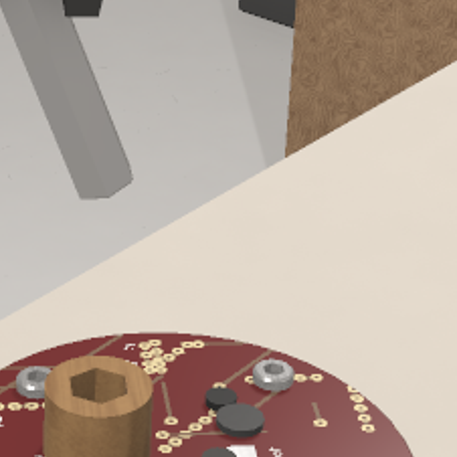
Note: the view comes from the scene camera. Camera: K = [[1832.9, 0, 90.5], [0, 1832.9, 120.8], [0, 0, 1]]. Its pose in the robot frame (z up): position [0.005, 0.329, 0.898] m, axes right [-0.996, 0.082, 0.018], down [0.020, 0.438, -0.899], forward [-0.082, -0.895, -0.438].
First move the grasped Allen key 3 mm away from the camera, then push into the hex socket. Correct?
No. Tilt the grasped Allen key's top 20.7 degrees right, pivoting on its lower end. Then make that move, and guide it straight in.
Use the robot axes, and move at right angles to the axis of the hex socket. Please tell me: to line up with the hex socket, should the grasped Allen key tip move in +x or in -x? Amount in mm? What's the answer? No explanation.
0 mm
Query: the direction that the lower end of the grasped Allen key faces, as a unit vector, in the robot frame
[-0.35, 0.01, -0.93]
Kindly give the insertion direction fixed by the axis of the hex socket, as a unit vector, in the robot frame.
[0.00, 0.00, -1.00]
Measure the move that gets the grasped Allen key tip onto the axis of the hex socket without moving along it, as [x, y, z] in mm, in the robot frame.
[0.1, -2.9, 0.0]
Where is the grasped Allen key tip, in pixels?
(106, 184)
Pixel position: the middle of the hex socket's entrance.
(98, 385)
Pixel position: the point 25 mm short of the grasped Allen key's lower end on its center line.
(38, 18)
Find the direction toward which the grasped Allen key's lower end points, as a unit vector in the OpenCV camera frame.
[0.34, 0.84, 0.43]
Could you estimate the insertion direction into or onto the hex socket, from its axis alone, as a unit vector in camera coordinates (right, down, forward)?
[-0.02, 0.90, 0.44]
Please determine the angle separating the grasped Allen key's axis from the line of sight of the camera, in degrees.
62.5 degrees
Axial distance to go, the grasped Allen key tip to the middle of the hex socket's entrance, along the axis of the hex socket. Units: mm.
33 mm
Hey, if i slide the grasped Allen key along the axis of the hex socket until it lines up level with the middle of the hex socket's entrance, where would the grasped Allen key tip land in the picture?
(101, 397)
